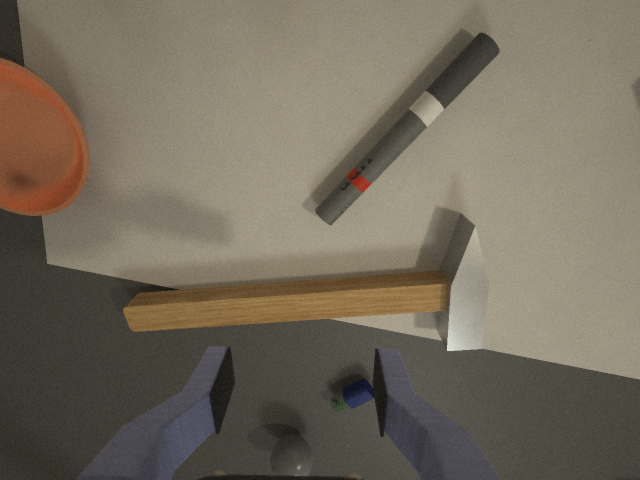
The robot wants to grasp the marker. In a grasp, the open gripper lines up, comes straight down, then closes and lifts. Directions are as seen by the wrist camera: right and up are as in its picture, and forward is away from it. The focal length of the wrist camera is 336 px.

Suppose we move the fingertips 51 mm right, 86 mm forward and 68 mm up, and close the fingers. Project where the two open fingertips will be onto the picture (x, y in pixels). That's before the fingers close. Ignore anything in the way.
(337, 223) and (426, 223)

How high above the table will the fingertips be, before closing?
6 mm

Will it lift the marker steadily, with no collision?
No.

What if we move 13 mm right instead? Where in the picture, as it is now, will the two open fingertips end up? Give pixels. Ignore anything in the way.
(262, 365) and (403, 366)

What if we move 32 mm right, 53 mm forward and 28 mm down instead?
(308, 379) and (412, 380)

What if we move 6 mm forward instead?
(236, 360) and (371, 362)

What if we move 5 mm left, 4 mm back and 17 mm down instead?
(219, 407) and (363, 409)
